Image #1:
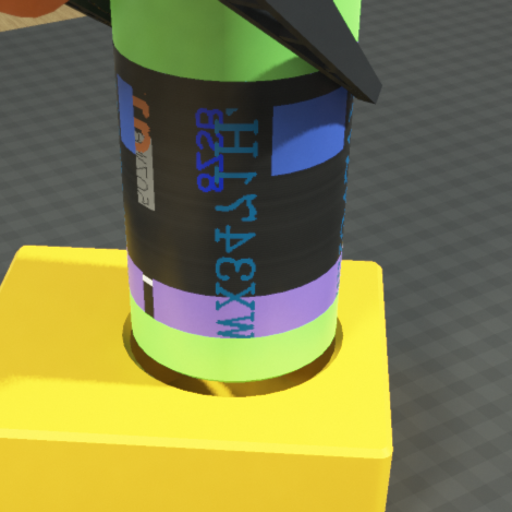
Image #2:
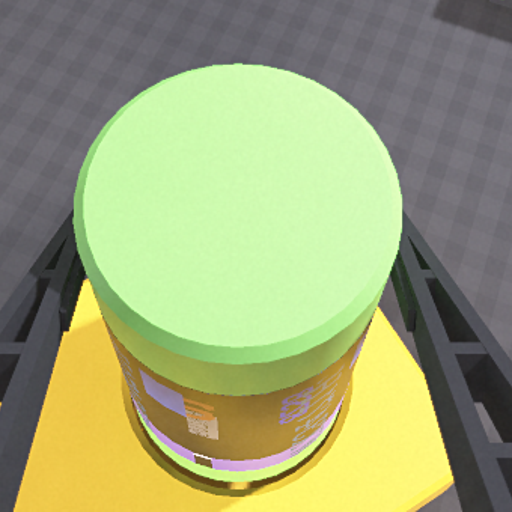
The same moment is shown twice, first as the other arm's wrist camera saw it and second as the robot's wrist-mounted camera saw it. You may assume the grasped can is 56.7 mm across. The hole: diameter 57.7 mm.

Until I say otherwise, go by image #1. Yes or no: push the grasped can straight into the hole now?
Yes. It's lined up and straight, so guide it straight in.
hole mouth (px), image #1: (232, 330)
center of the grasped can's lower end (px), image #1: (234, 326)
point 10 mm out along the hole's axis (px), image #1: (233, 299)
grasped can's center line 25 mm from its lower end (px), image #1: (234, 247)
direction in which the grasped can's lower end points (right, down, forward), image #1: [-0.01, 0.78, 0.62]
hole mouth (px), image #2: (237, 368)
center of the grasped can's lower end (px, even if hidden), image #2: (237, 366)
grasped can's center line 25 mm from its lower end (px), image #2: (237, 335)
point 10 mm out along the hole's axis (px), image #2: (237, 357)
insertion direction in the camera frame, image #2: [0.00, 0.58, 0.81]
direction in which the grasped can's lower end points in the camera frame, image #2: [0.00, 0.58, 0.81]
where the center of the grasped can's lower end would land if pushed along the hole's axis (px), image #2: (237, 367)
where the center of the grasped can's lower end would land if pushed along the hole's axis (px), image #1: (234, 330)
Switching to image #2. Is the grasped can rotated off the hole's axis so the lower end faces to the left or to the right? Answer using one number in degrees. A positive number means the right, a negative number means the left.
0
